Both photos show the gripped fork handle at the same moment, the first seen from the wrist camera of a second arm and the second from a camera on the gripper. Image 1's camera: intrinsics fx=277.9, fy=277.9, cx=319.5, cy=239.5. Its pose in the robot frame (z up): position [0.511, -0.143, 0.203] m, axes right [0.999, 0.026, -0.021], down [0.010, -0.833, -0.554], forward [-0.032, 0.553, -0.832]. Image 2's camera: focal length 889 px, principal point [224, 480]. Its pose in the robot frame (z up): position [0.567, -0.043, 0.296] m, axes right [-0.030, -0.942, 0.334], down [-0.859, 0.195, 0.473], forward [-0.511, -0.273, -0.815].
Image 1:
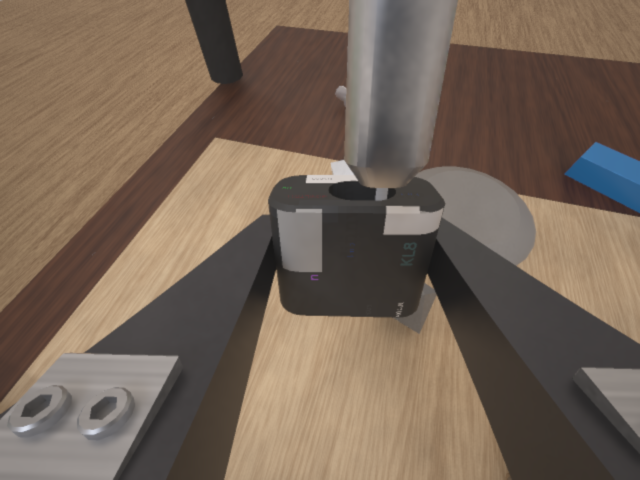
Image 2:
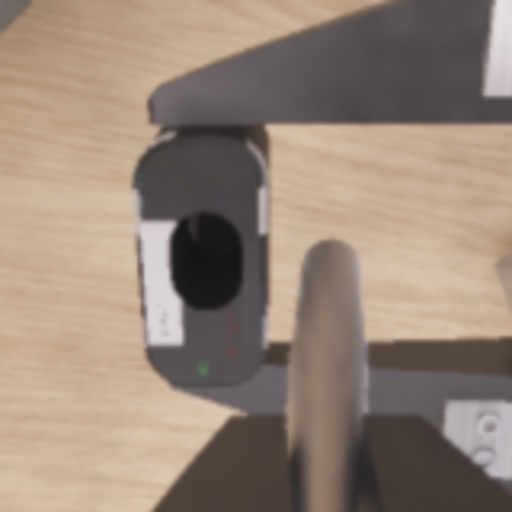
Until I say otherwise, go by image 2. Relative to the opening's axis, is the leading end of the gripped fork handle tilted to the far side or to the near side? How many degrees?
0°
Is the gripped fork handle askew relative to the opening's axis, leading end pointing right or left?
Right
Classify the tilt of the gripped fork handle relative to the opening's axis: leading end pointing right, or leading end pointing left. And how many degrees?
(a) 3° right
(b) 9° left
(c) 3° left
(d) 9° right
a
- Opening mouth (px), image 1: [361, 189]
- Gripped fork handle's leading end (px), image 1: [382, 182]
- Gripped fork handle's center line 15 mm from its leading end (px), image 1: [392, 88]
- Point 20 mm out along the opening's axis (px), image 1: [368, 107]
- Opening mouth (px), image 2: [205, 262]
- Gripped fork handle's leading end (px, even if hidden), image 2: [330, 274]
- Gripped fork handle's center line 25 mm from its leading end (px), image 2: [328, 331]
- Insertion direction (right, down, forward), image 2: [0.06, -0.51, 0.86]
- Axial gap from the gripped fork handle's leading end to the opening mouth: 11 mm
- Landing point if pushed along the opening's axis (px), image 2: [328, 255]
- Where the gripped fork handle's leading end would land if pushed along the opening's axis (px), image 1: [376, 232]
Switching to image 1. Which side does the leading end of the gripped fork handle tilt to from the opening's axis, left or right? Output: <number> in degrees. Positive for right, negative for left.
1
